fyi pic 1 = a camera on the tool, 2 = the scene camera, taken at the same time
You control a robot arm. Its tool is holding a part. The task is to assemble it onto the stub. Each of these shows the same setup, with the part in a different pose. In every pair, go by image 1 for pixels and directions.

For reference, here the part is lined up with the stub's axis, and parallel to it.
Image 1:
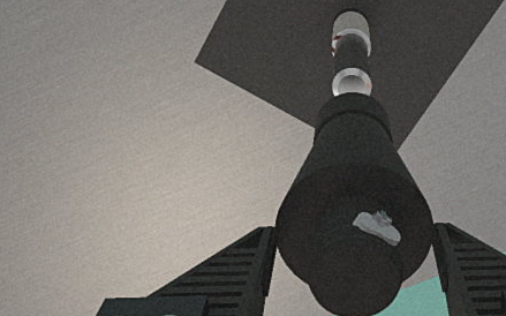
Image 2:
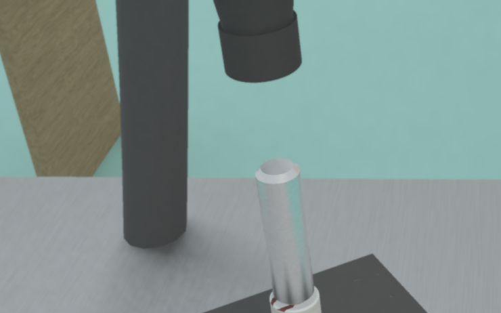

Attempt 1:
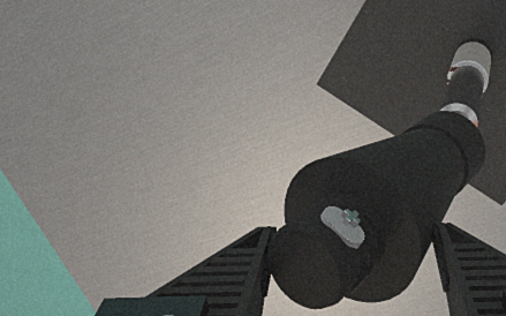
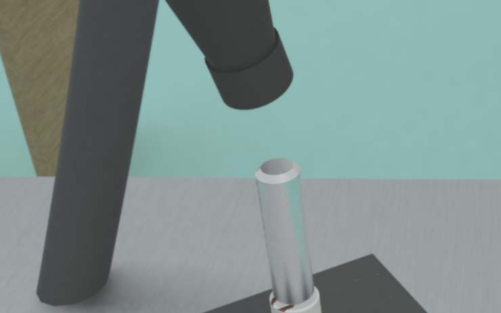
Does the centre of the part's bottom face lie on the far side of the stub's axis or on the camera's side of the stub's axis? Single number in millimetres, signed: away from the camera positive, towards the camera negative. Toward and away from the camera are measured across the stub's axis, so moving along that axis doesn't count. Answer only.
-3
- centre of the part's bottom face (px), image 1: (449, 147)
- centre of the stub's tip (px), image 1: (456, 124)
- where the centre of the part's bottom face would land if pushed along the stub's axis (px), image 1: (457, 115)
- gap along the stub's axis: 28 mm

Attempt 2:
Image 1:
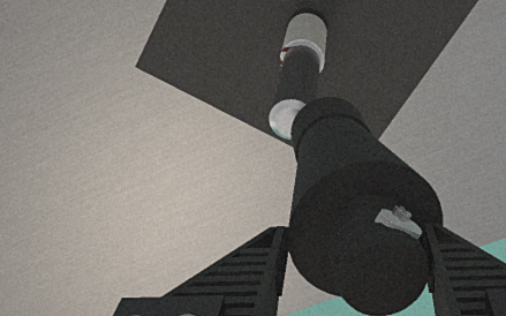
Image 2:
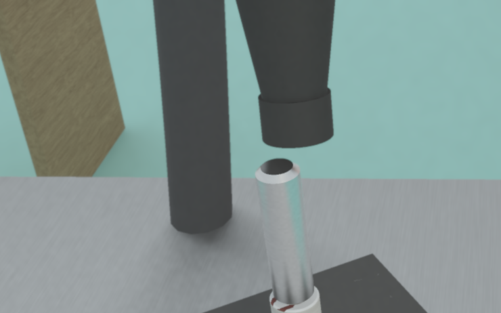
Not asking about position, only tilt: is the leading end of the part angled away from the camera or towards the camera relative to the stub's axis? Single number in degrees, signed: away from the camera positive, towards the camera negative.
+7
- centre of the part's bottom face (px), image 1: (328, 131)
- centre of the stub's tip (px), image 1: (291, 122)
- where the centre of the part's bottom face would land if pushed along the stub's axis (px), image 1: (328, 124)
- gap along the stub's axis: 5 mm

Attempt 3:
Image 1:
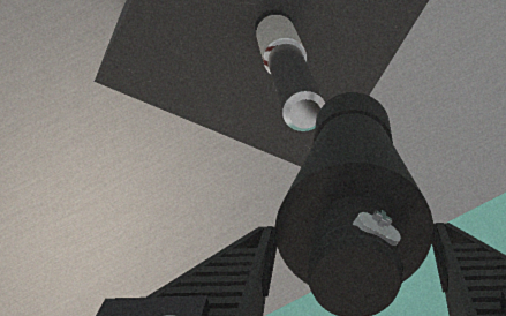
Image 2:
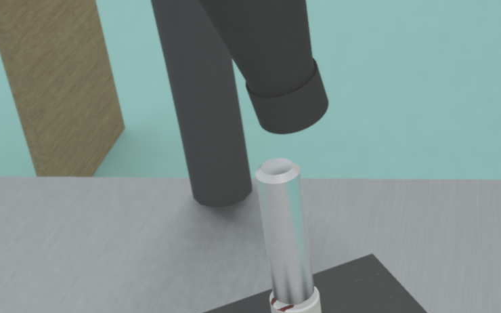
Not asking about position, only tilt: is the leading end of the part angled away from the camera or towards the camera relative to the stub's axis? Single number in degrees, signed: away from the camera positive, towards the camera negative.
+7
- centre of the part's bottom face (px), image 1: (352, 126)
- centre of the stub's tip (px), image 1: (305, 114)
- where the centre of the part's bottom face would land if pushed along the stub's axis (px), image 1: (343, 109)
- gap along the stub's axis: 13 mm

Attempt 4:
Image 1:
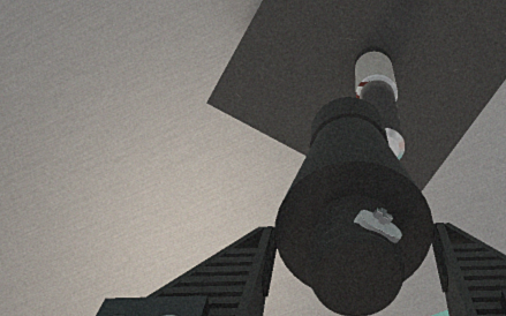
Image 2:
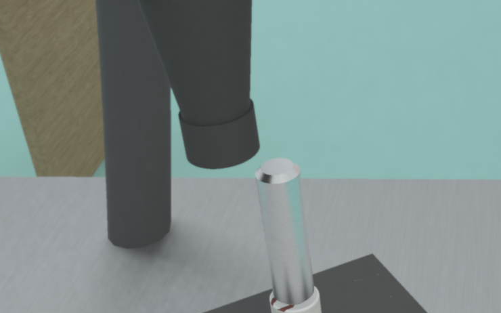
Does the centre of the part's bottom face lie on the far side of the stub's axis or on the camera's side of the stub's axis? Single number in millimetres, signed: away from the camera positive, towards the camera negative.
-12
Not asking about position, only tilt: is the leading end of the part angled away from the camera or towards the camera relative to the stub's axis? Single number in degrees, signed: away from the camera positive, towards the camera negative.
+2
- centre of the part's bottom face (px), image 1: (348, 131)
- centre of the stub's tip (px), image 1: (383, 150)
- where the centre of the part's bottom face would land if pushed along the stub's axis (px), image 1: (348, 120)
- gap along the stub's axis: 9 mm
